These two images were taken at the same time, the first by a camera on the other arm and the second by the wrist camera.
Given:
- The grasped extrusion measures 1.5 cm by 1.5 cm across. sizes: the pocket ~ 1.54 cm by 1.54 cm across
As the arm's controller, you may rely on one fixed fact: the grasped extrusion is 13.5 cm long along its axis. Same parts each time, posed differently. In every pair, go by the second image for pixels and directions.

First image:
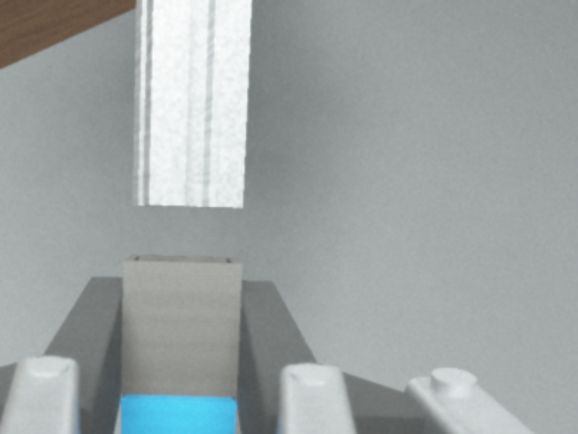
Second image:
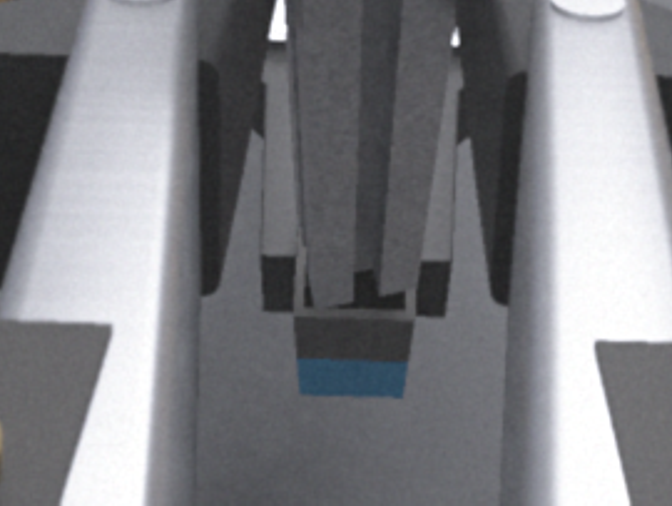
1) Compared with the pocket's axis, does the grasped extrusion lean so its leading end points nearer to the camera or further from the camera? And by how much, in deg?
0 degrees
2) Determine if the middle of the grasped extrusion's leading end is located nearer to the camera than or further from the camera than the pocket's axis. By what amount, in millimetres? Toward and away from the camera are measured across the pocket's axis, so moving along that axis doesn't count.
Nearer, 2 mm

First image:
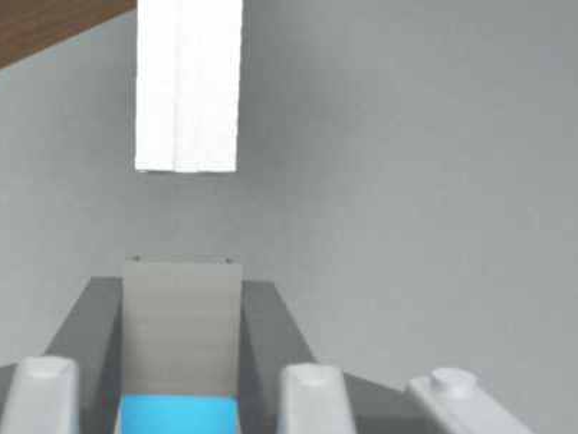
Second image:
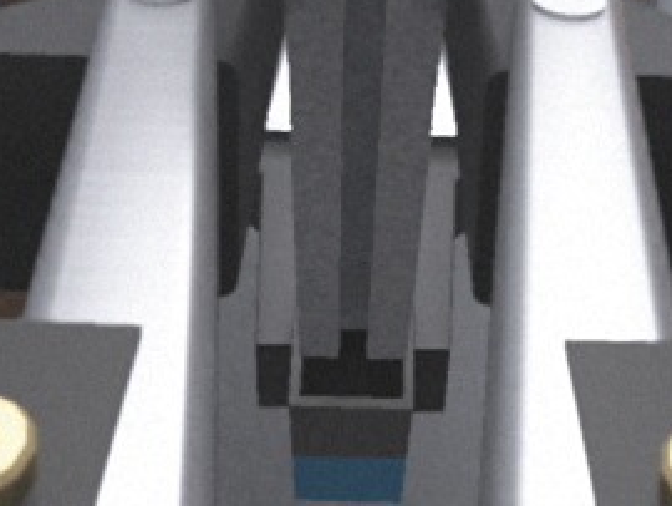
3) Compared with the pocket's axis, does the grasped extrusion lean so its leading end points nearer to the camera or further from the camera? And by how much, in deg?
0 degrees
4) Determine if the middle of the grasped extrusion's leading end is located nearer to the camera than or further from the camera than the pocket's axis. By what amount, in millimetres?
0 mm
